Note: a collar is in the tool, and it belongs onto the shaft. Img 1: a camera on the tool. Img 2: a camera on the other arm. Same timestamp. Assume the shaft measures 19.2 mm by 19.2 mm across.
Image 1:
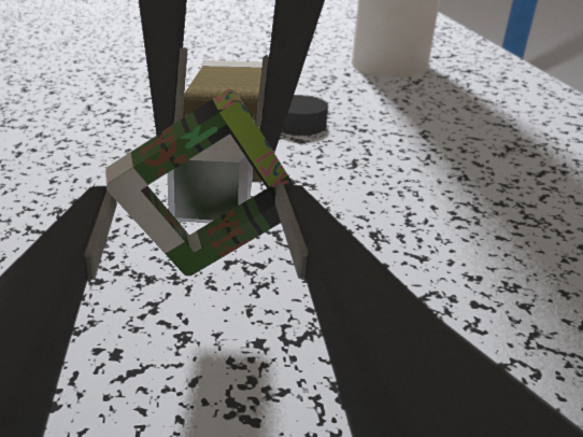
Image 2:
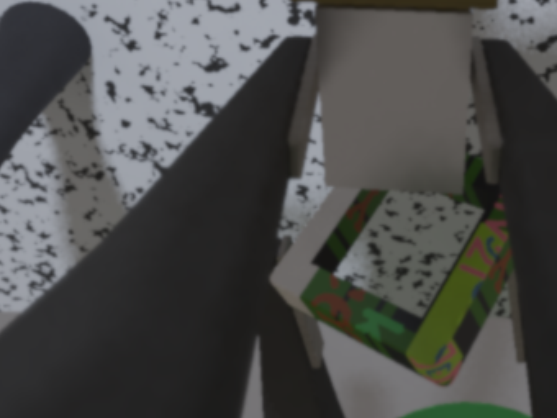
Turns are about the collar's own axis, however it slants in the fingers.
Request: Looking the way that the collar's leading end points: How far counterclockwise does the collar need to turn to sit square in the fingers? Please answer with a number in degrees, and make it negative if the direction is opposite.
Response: -31

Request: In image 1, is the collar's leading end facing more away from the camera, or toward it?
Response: away
